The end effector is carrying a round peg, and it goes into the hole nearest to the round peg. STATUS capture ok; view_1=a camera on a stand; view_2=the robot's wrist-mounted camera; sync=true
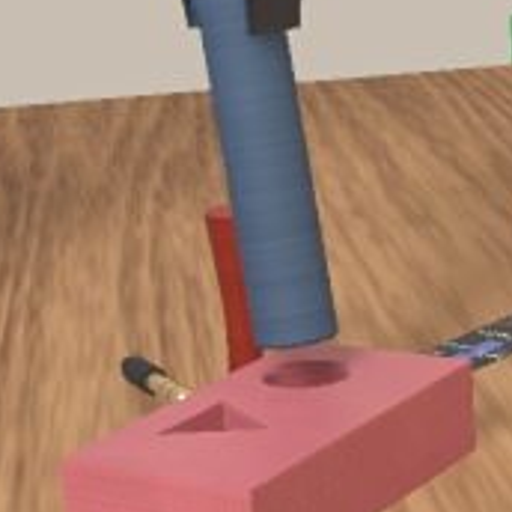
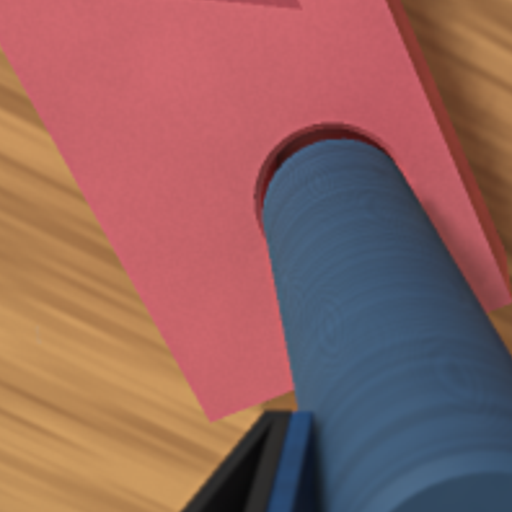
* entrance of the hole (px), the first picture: [306, 373]
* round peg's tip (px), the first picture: [298, 342]
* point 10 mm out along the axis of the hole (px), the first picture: [304, 342]
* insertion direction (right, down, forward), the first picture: [0.07, 0.97, 0.21]
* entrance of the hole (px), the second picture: [333, 203]
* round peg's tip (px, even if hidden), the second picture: [337, 212]
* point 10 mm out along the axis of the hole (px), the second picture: [329, 219]
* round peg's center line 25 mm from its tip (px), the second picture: [354, 257]
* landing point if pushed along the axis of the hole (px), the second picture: [341, 196]
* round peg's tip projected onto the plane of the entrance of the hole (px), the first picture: [300, 373]

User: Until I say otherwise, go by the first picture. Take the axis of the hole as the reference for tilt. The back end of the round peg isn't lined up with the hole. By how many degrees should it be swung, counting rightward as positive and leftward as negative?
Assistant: +6°

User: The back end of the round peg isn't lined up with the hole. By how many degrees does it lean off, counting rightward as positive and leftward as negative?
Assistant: -6°

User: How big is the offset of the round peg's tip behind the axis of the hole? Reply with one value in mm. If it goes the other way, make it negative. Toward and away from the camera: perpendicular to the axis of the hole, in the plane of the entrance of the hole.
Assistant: 0.5

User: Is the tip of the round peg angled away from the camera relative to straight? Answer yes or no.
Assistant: no

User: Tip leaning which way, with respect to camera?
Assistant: Toward the camera.

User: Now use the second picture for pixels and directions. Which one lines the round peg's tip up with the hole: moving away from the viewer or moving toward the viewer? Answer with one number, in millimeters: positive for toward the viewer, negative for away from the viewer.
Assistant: -1.6

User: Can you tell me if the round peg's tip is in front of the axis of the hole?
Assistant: yes
